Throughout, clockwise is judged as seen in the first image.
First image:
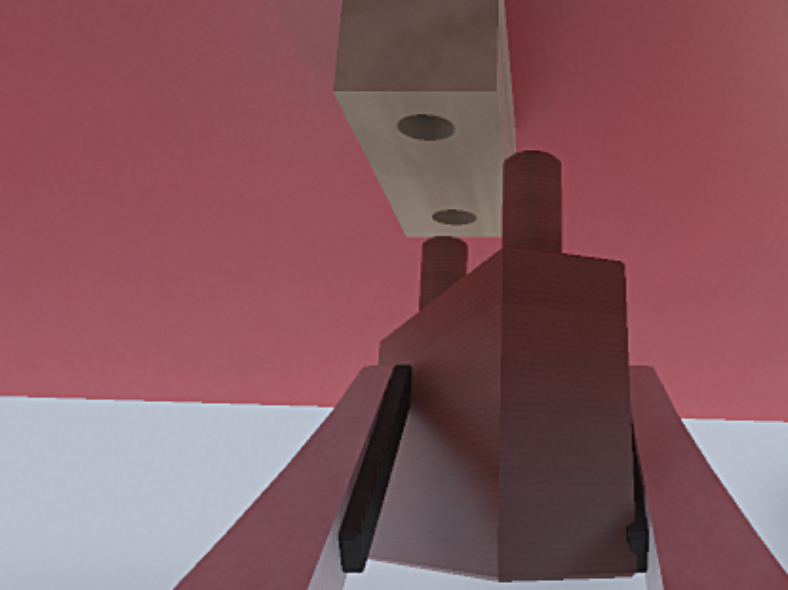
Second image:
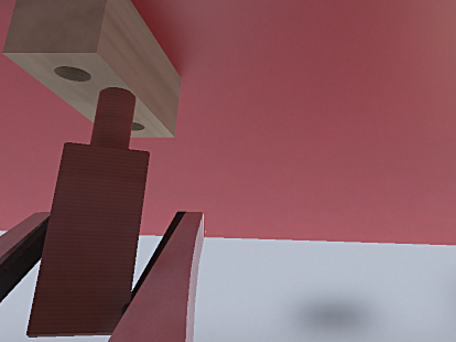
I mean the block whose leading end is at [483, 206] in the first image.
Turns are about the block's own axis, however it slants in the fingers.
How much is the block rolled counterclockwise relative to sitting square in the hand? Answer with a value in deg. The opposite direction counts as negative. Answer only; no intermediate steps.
-25

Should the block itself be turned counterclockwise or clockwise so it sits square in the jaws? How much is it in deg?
Counterclockwise, 25 deg
